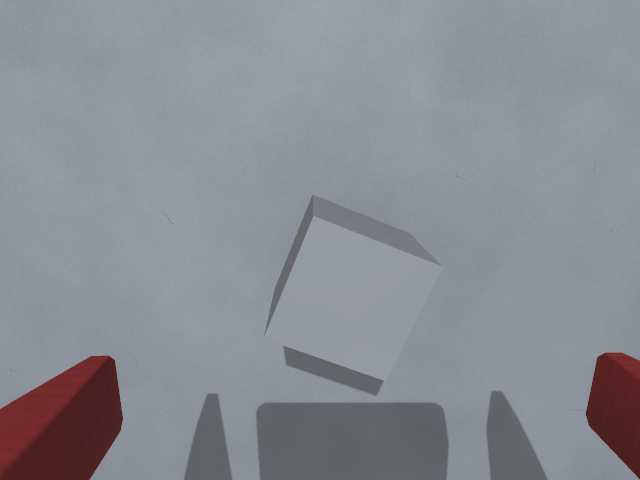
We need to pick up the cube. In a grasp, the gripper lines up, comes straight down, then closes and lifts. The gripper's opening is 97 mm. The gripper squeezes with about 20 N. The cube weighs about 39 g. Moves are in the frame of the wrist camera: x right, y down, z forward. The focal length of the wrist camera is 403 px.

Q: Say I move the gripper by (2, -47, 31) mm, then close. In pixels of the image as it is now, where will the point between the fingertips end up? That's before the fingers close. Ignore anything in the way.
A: (356, 182)

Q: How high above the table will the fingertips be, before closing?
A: 17 mm

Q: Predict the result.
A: It slips out as the fingers close.

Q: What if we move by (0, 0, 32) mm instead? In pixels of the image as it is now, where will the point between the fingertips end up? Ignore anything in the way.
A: (347, 346)

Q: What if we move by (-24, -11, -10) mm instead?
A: (230, 349)

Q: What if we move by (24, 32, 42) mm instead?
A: (424, 441)
